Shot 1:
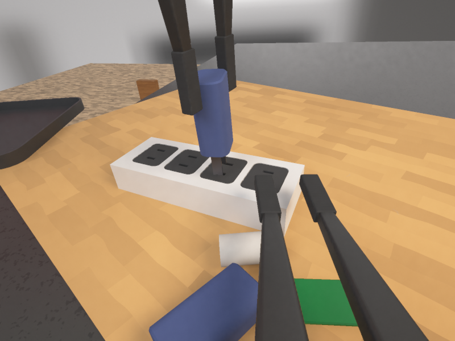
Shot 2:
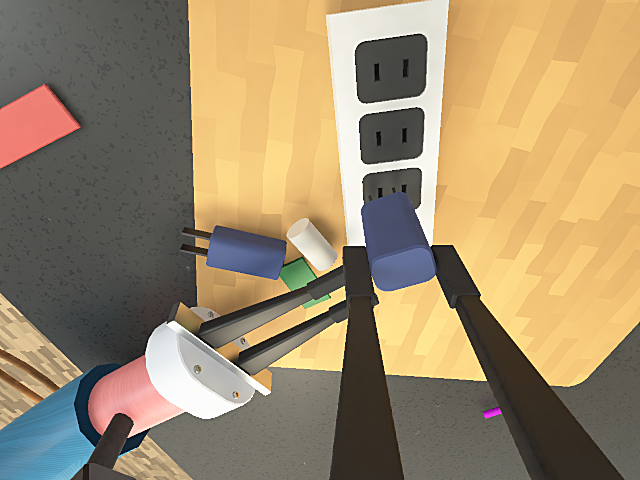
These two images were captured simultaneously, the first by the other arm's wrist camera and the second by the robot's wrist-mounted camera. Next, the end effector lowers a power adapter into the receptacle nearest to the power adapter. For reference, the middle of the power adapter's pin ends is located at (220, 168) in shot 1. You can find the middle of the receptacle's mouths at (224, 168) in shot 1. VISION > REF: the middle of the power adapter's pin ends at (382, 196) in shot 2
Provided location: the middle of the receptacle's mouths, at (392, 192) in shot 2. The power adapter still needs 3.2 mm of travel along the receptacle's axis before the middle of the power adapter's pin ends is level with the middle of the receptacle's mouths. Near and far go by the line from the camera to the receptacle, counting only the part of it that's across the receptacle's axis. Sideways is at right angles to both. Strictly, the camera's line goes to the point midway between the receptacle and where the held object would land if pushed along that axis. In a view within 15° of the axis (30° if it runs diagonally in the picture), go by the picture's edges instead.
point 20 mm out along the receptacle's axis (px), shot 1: (222, 143)
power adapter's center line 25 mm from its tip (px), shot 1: (215, 136)
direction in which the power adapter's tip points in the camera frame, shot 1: [0.09, 0.79, 0.60]
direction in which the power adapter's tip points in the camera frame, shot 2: [0.03, -0.55, 0.83]
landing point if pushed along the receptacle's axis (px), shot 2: (381, 193)
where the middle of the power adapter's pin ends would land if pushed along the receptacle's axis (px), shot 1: (220, 172)
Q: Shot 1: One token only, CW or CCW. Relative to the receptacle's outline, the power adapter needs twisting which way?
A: CW
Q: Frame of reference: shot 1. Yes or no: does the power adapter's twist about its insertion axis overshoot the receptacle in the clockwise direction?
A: No
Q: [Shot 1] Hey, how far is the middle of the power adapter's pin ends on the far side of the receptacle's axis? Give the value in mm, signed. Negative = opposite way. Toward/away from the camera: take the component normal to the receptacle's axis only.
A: -5.0
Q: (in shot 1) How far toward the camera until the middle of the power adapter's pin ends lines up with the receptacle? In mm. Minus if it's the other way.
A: -5.0
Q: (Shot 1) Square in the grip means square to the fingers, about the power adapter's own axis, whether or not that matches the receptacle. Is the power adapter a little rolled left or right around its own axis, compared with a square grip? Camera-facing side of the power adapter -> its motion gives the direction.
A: right
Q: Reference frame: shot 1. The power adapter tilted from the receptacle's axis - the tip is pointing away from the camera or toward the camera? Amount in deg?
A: 3.5° away
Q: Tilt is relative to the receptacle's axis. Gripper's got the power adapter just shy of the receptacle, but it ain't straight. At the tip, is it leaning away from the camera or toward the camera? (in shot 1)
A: Away
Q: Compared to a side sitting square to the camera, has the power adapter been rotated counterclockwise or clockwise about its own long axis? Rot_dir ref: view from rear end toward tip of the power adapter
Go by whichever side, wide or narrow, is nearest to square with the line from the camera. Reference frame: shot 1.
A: clockwise
